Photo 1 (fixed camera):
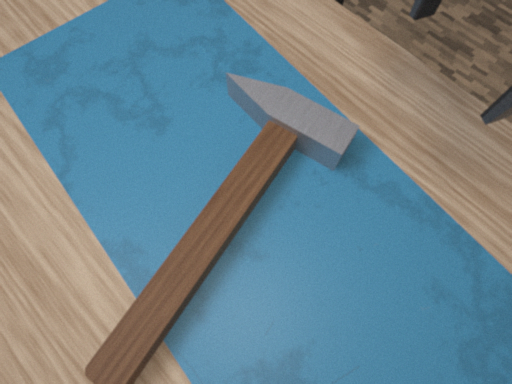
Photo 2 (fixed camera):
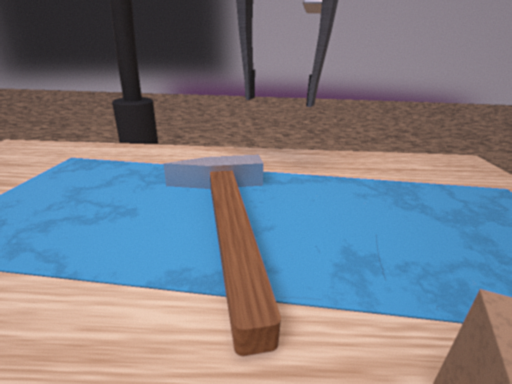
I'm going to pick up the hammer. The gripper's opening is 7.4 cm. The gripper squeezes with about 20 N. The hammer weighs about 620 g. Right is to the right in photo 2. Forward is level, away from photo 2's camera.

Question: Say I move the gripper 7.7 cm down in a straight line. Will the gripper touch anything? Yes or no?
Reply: No
